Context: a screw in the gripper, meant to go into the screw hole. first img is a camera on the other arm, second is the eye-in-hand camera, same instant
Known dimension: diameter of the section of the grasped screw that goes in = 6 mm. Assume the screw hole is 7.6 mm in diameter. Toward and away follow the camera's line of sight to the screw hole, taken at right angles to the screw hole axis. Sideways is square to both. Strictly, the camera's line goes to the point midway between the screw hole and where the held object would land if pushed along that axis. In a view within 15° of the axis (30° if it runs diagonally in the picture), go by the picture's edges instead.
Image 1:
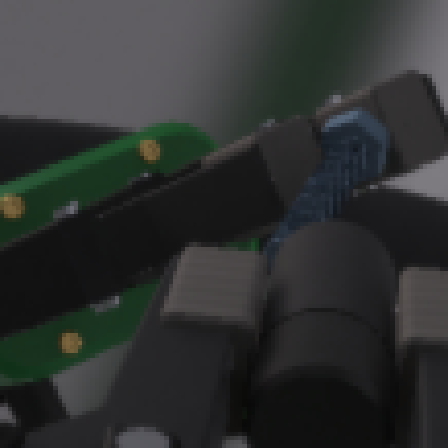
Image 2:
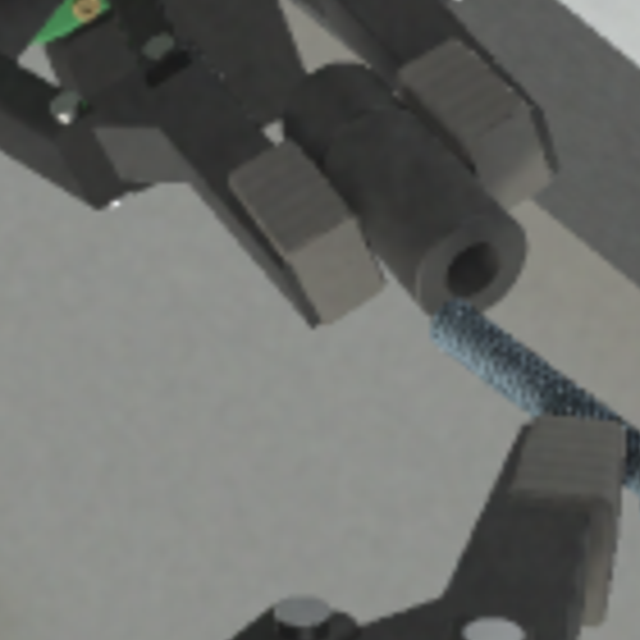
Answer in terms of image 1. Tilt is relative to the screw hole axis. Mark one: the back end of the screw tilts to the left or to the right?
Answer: right

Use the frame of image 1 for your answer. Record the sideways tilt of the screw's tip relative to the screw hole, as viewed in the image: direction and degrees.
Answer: Left, 12°

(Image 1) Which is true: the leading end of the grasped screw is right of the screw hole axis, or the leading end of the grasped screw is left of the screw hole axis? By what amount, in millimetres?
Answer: Left, 6.4 mm

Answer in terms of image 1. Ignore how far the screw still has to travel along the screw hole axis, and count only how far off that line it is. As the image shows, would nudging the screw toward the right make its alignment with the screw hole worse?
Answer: No

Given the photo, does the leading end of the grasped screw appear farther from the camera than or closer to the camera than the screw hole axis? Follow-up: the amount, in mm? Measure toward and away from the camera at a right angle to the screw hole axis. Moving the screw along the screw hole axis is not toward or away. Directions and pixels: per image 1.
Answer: Farther, 1.2 mm

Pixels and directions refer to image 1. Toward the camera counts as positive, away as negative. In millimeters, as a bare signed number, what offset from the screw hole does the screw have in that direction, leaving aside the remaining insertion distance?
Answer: -1.2

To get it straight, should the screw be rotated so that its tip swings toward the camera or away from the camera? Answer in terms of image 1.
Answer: Toward the camera

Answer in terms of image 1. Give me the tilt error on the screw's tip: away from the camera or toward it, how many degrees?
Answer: Away from the camera, 6°
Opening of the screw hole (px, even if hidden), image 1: [333, 275]
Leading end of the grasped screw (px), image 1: [284, 260]
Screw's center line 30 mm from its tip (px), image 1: [342, 165]
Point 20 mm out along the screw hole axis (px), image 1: [339, 214]
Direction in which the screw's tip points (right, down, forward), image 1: [-0.20, 0.38, -0.90]
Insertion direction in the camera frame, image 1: [0.01, 0.32, -0.95]
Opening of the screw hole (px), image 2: [473, 270]
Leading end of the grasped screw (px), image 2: [446, 320]
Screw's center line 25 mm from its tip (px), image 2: [607, 440]
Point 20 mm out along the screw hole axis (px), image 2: [566, 372]
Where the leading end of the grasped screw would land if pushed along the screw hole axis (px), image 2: [425, 295]
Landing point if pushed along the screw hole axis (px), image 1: [281, 276]

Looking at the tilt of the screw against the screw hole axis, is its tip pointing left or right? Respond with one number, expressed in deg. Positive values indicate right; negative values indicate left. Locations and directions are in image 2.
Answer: -10

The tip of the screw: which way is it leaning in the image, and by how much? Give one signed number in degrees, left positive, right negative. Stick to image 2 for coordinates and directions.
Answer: 10°

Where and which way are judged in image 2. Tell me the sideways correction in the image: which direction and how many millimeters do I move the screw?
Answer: Right, 6.1 mm

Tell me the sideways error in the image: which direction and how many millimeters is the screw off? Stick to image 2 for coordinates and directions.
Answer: Left, 6.1 mm
